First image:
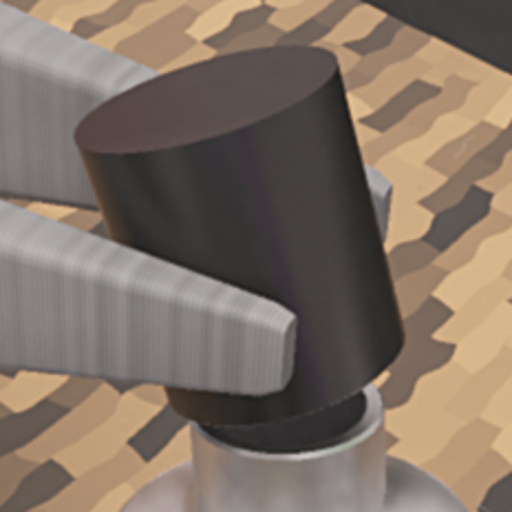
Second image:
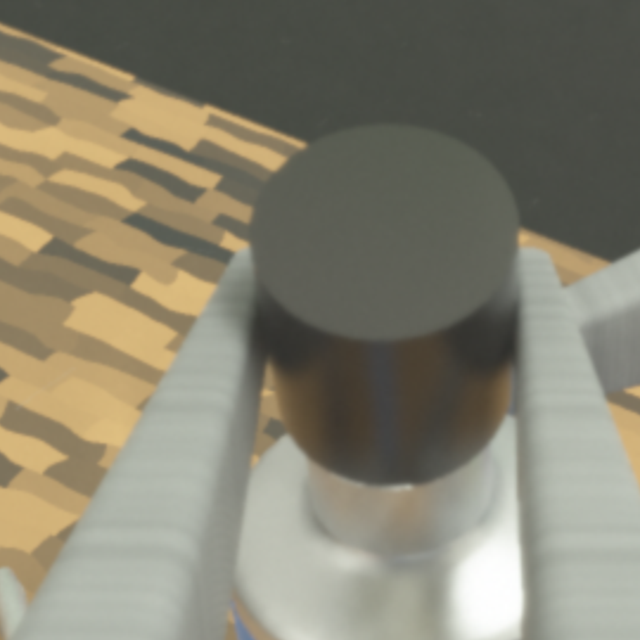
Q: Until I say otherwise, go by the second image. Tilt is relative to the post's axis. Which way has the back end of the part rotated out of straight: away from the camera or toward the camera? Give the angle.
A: Toward the camera, 14°
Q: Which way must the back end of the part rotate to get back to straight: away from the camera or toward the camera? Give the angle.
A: Away from the camera, 14°
